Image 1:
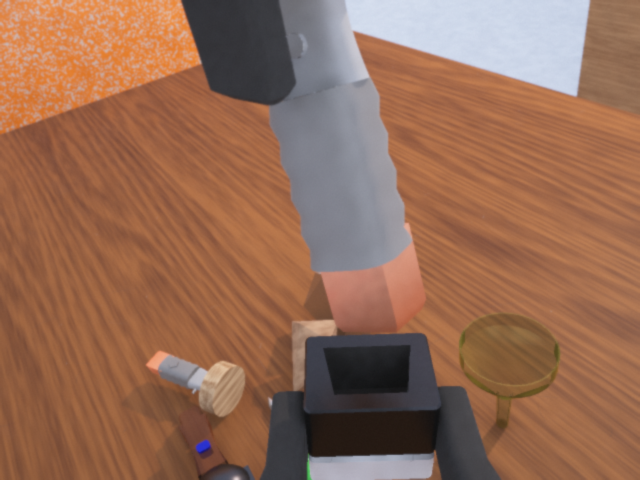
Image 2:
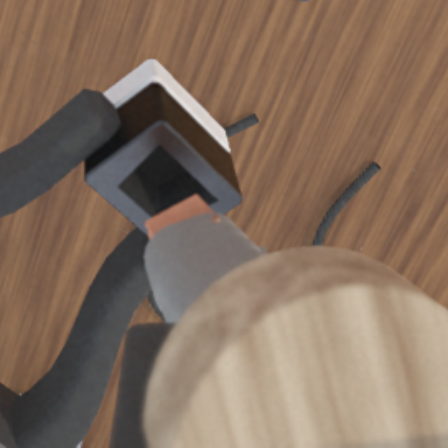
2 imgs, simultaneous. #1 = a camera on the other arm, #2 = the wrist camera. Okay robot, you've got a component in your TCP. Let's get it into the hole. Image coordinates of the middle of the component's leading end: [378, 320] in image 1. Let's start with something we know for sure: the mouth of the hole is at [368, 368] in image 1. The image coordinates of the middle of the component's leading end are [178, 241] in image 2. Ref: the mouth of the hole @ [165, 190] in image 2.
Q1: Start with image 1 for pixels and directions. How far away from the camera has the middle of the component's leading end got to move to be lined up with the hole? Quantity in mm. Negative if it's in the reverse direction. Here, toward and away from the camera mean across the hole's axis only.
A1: -0.3

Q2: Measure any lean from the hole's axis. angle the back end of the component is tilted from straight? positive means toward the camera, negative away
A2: -19°
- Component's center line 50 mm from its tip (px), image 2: [274, 369]
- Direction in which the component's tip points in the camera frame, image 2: [-0.26, -0.11, 0.96]
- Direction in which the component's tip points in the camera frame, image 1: [0.26, 0.93, 0.27]
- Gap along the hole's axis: 12.6 mm
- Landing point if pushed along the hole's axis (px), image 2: [171, 195]
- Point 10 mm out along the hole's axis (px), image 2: [170, 226]
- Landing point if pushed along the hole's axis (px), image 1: [377, 368]
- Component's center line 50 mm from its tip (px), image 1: [304, 29]

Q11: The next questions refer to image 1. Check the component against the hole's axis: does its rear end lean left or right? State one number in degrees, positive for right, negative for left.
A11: -14
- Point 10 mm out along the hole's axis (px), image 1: [369, 331]

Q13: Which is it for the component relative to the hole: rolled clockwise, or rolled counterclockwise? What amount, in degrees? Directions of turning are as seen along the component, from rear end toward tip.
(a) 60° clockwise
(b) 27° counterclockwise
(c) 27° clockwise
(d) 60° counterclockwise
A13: c

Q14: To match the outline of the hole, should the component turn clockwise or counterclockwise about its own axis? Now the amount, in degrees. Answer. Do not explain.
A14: Counterclockwise, 27°

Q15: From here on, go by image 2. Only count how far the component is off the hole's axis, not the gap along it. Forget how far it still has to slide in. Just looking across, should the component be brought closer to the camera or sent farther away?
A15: closer

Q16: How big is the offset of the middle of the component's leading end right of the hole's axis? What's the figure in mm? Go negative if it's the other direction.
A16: +1.0

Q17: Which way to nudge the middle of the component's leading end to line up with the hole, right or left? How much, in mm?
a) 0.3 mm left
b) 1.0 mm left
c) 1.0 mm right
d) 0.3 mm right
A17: b
